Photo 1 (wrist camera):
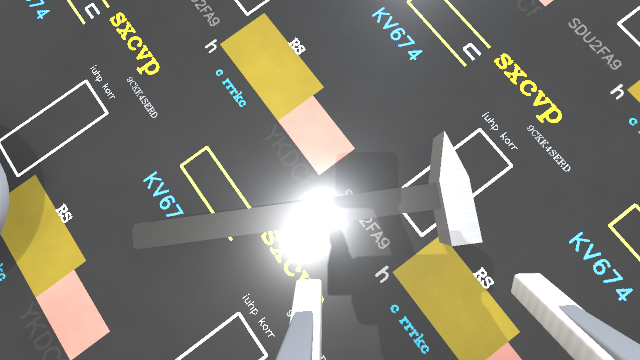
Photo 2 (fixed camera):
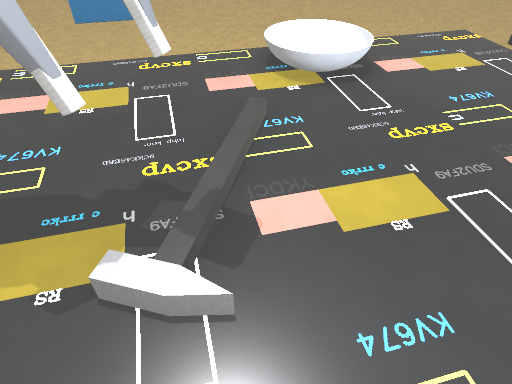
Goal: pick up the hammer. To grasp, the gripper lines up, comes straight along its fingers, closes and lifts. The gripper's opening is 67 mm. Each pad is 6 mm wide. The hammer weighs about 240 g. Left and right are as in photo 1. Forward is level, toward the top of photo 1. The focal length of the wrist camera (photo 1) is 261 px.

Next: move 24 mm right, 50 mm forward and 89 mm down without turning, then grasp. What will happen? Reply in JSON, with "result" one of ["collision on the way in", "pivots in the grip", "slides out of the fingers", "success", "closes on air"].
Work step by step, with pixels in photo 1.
Open fingertips: (359, 180) and (453, 176)
Their height above the table: 14 mm
Way in: a finger hits the hammer at (470, 184).
Answer: {"result": "collision on the way in"}
